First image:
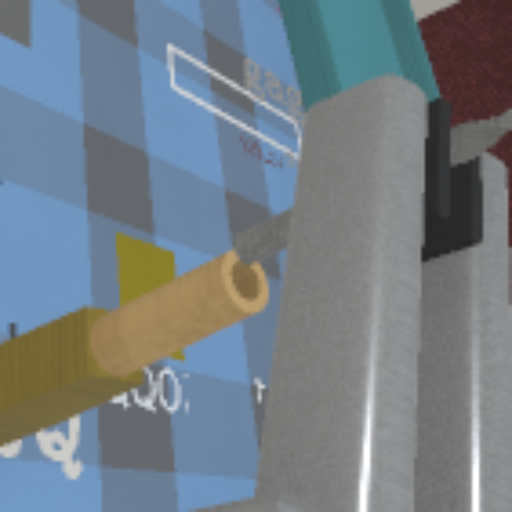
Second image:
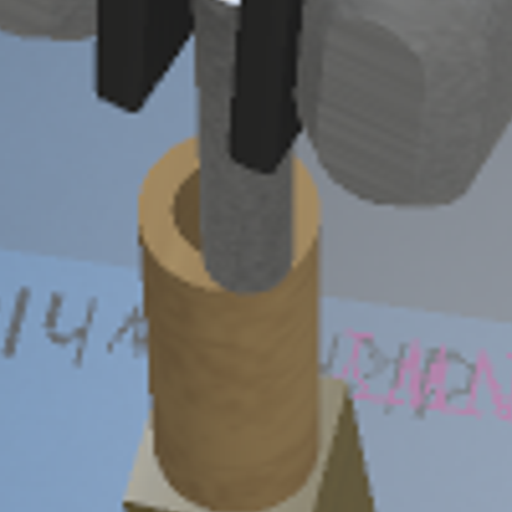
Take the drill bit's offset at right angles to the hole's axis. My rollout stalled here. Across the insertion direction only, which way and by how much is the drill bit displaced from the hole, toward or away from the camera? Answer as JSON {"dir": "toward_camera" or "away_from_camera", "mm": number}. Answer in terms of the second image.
{"dir": "toward_camera", "mm": 3.5}

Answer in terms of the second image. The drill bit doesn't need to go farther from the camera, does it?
Yes, it does.

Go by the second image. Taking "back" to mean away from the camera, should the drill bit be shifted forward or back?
back

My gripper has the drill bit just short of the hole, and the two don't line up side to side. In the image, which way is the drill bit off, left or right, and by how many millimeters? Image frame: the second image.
Right, 0.8 mm

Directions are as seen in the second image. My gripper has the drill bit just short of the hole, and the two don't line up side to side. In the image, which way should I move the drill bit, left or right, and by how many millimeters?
Left, 0.8 mm

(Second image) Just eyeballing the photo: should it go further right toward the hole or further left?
It should go further left.
